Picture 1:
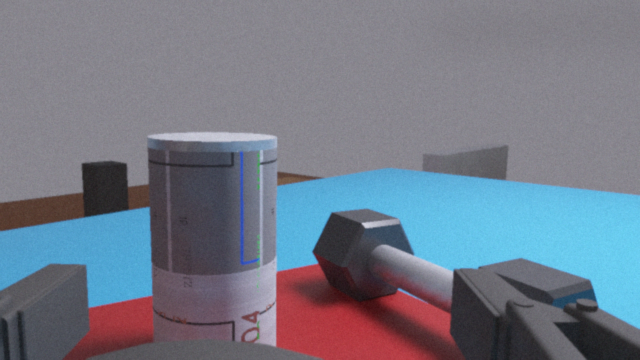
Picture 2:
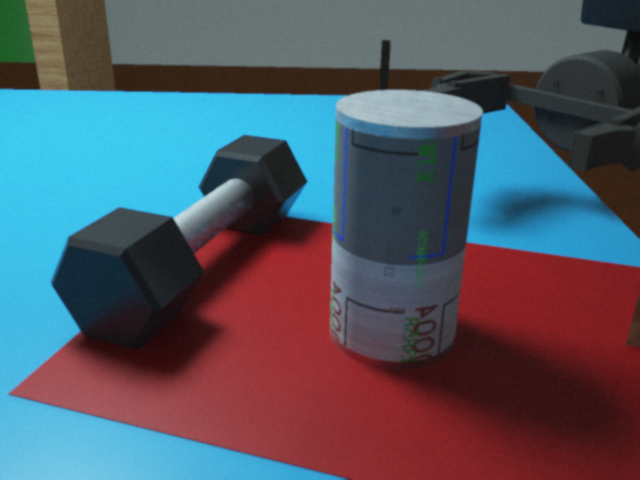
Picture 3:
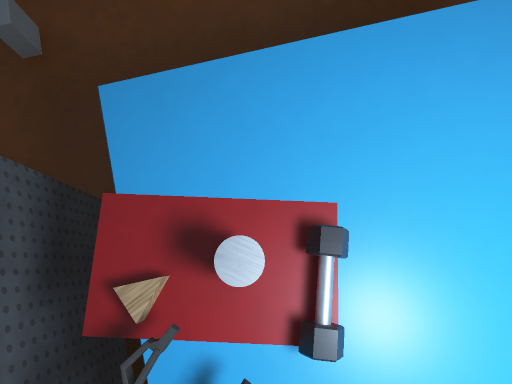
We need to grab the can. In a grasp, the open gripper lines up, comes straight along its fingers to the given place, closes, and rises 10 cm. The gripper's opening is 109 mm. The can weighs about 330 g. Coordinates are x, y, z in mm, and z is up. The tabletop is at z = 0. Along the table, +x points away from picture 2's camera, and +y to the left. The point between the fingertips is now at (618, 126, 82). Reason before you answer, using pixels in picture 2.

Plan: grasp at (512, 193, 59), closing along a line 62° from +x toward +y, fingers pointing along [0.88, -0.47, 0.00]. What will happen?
Open fingertips: (306, 208) and (512, 254)
Their height above the table: 59 mm
Way in: clear.
The fingers overlap it by 35 mm from their tips.
Width at the pads: 65 mm
Once gripped, the pads press on it head-on.
Weight: about 330 g
Center of mass: (399, 228)
The pads can hold that.
Answer: It's held firmly, and lifts cleanly.
